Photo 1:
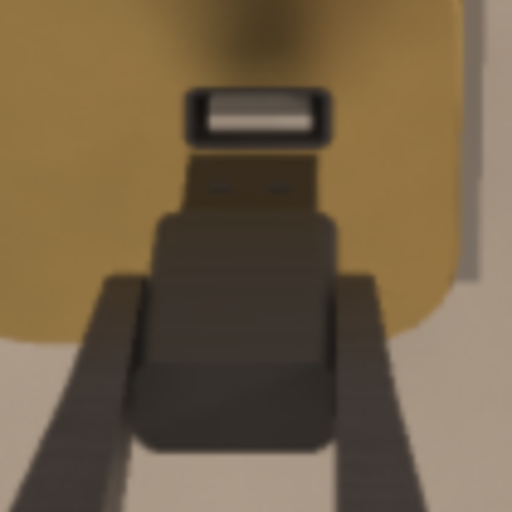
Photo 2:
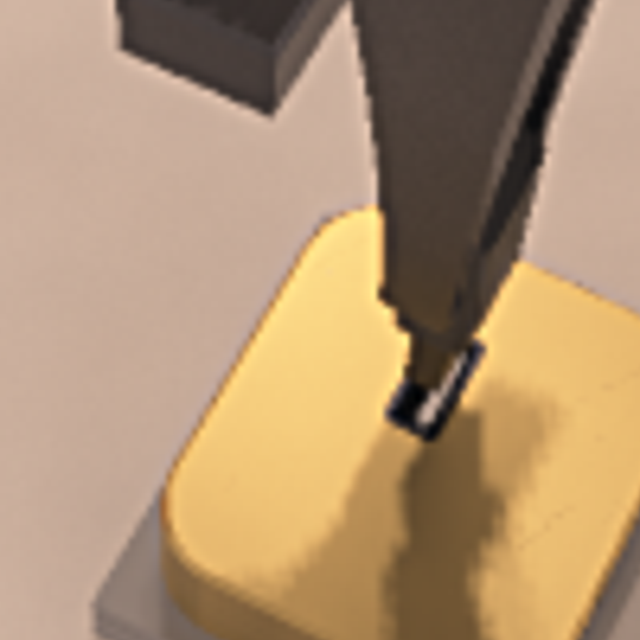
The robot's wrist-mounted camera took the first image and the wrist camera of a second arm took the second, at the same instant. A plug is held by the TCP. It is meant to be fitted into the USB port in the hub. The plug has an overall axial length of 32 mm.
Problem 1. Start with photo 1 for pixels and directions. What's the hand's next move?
It's lined up and straight, so push it straight in.

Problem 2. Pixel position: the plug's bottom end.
(253, 171)

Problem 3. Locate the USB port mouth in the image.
(258, 118)

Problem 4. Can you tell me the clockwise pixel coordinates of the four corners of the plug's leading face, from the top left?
(187, 150), (318, 150), (319, 192), (189, 192)

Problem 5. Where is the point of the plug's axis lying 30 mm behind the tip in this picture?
(235, 389)

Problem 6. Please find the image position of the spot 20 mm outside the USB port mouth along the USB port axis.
(247, 243)

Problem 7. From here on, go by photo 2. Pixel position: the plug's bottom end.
(444, 343)

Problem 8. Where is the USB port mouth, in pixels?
(435, 381)

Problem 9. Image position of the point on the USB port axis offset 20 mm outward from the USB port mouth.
(455, 290)

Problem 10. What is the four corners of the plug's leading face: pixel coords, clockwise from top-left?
(448, 292), (486, 309), (439, 395), (401, 377)

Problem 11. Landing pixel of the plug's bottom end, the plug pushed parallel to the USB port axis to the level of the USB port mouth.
(435, 381)

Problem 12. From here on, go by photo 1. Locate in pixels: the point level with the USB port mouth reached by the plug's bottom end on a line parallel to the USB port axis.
(258, 119)

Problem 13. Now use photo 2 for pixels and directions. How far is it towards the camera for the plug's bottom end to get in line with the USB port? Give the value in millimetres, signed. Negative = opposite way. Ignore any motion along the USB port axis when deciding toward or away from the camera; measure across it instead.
0
